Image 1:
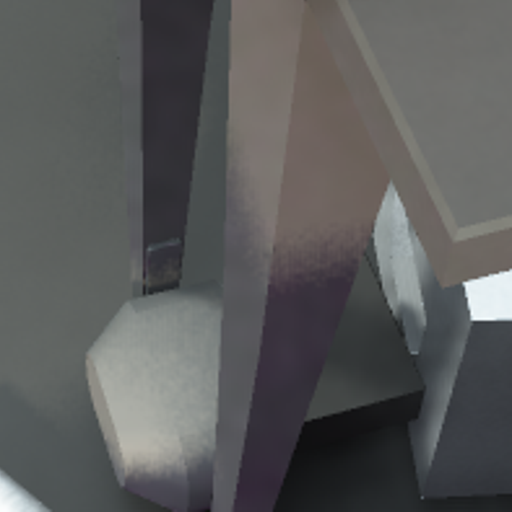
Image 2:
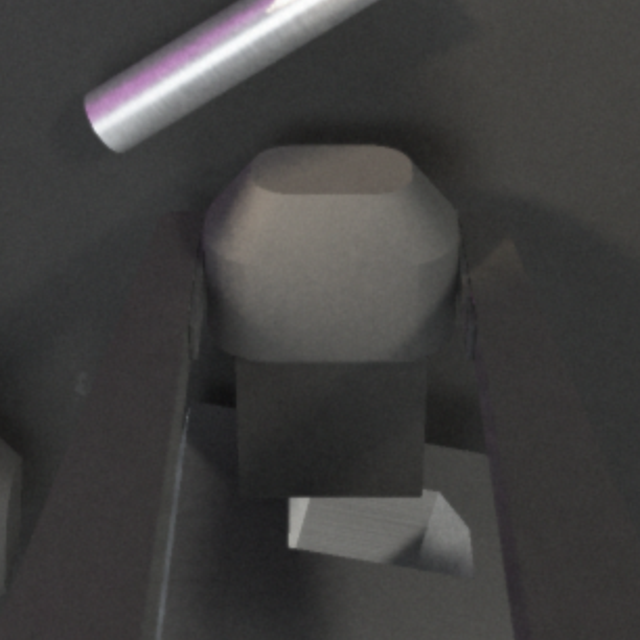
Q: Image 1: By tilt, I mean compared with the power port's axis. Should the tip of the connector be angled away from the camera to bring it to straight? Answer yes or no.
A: no
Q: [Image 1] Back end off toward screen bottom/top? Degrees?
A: Toward screen bottom, 11.2°
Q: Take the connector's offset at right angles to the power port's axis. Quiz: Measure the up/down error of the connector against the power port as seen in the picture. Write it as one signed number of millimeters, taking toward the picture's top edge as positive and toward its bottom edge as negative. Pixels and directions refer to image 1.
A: -8 mm
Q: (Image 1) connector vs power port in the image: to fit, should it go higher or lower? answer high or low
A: high
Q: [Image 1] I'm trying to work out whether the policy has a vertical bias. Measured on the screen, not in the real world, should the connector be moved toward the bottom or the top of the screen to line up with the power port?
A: Top
